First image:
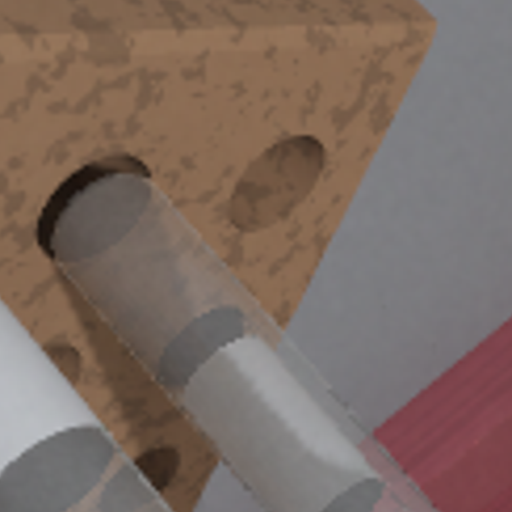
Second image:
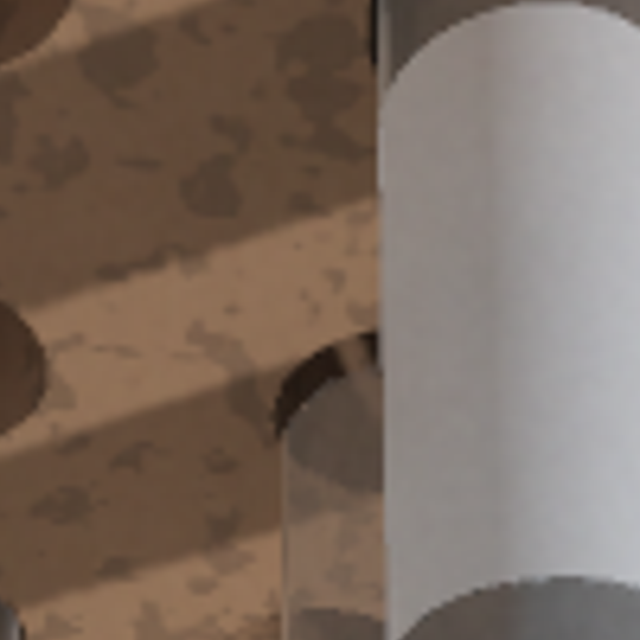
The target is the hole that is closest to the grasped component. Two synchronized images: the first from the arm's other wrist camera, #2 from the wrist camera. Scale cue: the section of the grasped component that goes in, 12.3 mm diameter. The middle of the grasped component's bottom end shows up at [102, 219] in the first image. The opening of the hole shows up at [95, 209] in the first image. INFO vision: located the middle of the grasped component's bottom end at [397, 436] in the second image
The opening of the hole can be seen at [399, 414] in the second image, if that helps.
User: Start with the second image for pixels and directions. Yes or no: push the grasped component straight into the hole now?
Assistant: Yes. It's lined up and straight, so slide it straight in.
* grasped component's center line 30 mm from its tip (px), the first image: [290, 441]
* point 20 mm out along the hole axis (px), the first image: [218, 355]
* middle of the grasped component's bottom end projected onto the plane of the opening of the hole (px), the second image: [397, 414]
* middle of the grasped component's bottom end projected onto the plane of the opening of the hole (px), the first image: [95, 210]

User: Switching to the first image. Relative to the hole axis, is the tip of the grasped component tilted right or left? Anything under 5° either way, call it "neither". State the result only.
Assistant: neither
